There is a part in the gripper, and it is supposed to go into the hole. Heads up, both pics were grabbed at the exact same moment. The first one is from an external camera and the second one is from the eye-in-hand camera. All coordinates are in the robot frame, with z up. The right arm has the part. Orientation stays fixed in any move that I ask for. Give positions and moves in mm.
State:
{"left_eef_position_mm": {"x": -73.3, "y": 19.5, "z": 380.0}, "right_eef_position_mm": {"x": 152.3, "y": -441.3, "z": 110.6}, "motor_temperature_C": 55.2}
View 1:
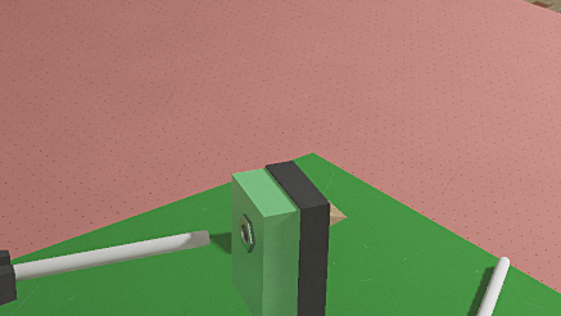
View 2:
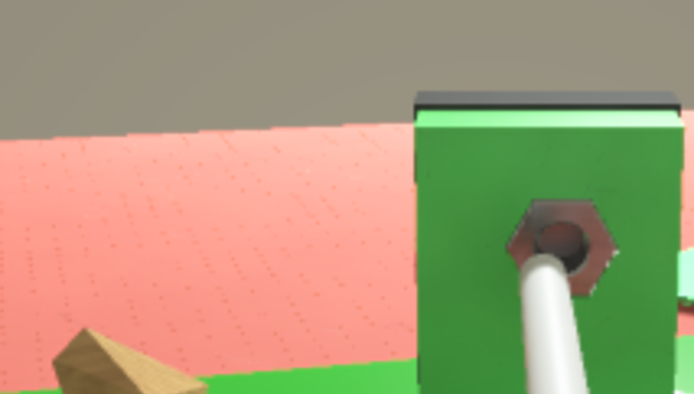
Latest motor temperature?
55.2 C
